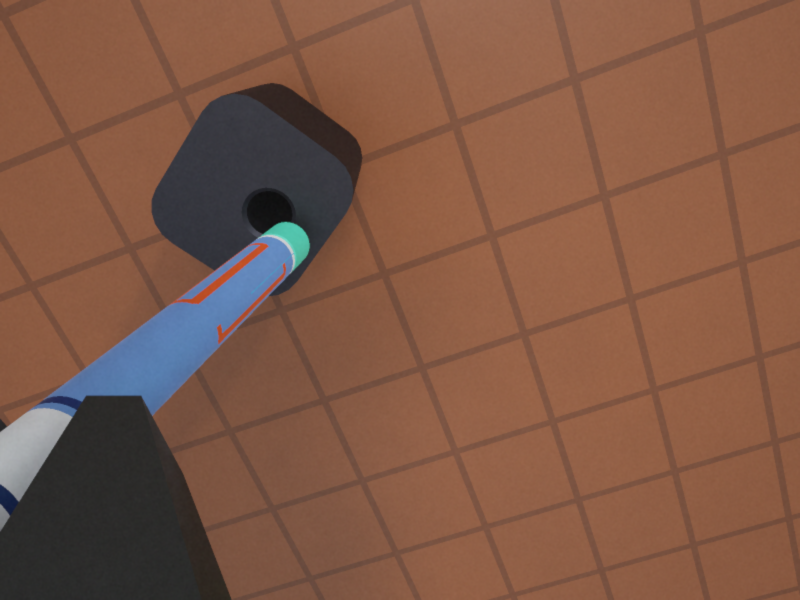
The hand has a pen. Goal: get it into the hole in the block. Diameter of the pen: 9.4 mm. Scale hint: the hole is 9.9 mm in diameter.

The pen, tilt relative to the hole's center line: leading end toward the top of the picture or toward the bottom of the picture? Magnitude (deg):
0°

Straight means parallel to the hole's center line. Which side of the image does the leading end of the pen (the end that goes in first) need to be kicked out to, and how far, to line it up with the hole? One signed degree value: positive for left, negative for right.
9°

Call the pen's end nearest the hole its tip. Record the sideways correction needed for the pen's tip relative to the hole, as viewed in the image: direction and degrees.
Left, 9°

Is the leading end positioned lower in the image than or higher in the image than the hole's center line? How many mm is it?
5.3 mm lower
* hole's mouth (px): (268, 214)
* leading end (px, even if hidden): (289, 242)
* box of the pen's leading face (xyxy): [273, 225, 306, 258]
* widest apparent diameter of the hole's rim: 47 px
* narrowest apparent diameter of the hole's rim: 43 px
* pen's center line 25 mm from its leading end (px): (246, 280)
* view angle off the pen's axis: 24°
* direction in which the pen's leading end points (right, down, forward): [0.16, -0.36, 0.92]
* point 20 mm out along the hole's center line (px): (249, 240)
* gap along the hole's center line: 3.0 mm
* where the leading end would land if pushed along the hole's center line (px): (291, 238)
